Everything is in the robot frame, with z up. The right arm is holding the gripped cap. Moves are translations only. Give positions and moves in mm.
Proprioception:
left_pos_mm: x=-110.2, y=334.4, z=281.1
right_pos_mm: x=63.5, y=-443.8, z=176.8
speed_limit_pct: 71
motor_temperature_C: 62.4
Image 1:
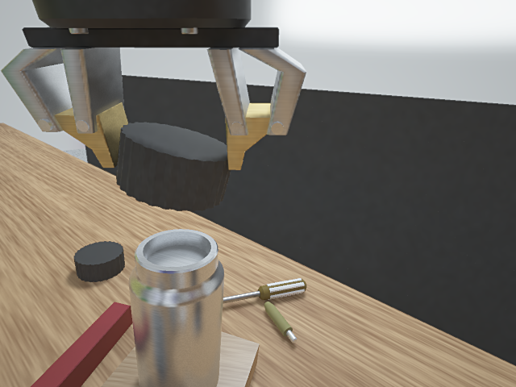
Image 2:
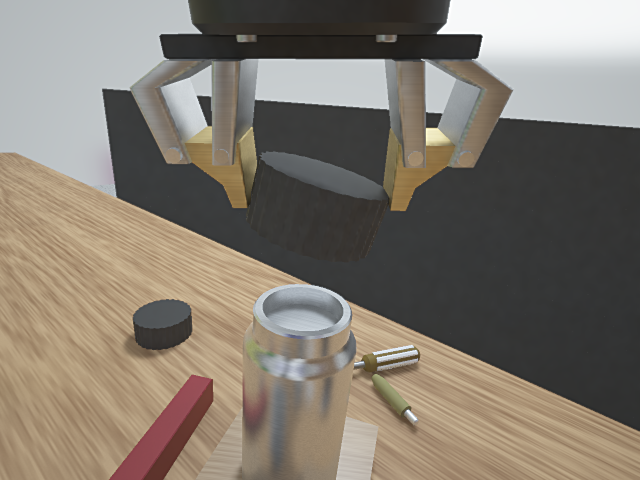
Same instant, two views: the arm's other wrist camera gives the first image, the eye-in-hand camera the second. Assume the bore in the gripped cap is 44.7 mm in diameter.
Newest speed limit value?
71%
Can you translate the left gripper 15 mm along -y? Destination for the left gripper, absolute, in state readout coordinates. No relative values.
x=-110.2, y=319.4, z=281.1
